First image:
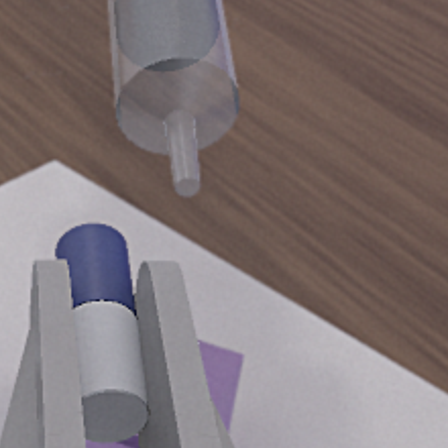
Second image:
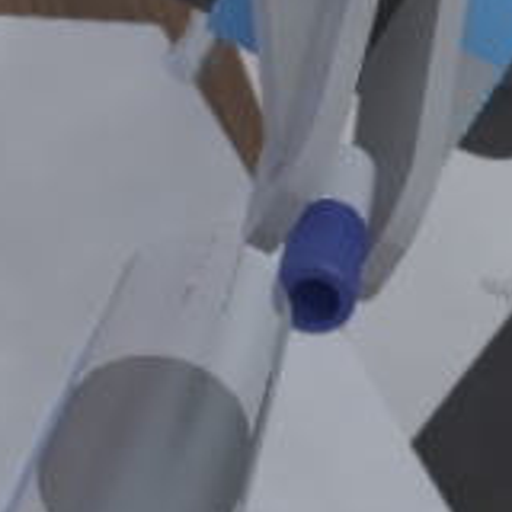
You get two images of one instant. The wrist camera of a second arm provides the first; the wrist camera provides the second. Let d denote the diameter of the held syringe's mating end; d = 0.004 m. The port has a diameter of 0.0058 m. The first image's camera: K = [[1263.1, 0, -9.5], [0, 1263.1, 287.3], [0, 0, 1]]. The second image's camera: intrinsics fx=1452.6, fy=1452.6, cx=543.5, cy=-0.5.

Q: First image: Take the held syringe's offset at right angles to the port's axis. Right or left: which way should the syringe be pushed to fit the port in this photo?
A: It should be pushed to the left.
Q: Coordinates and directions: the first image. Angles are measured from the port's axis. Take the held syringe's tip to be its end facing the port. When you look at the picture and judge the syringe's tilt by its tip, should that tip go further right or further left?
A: The tip should go further right.
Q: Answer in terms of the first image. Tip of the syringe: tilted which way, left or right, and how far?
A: 2° to the left
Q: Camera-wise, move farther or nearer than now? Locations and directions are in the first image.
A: Farther
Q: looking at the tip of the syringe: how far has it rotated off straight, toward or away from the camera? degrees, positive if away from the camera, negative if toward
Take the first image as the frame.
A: +2°
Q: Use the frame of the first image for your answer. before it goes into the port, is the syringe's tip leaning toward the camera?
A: no
